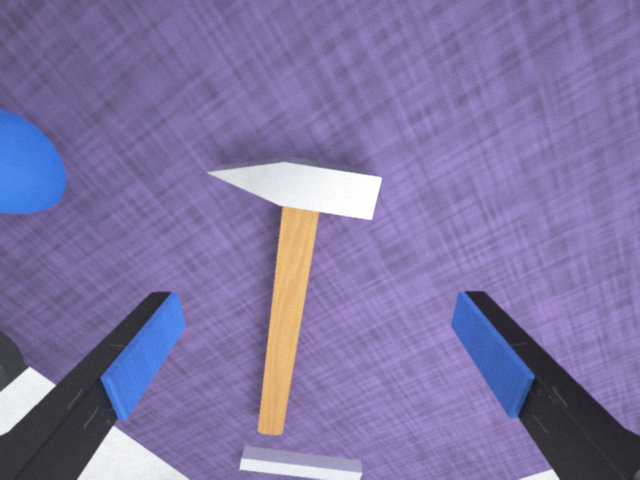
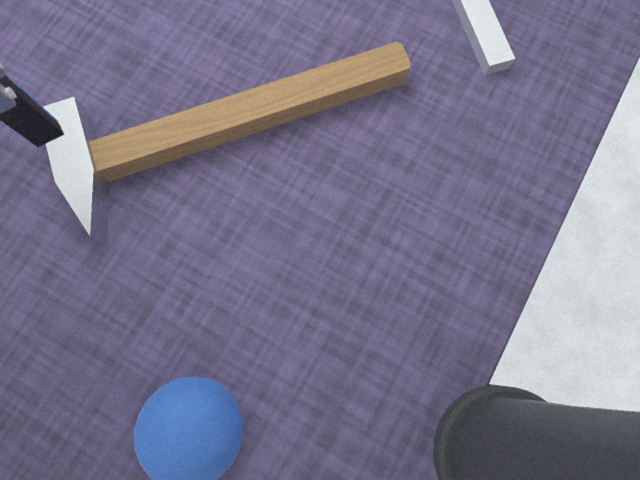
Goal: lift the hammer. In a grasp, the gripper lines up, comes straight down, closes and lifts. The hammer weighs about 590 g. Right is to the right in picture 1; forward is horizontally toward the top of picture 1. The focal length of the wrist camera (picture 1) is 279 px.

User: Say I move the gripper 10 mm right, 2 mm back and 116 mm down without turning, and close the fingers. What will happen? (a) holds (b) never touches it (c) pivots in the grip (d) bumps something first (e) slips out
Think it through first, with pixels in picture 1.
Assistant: Open fingertips: (266, 212) and (396, 211)
Their height above the table: 8 mm
Way in: clear.
The fingers overlap it by 20 mm from their tips.
Width at the pads: 61 mm
Once gripped, the pads press on it about 5° from head-on.
Weight: about 590 g
Center of mass: (305, 208), 16 mm horizontally from the middle of where it's gripped
The pads can hold that.
Answer: a
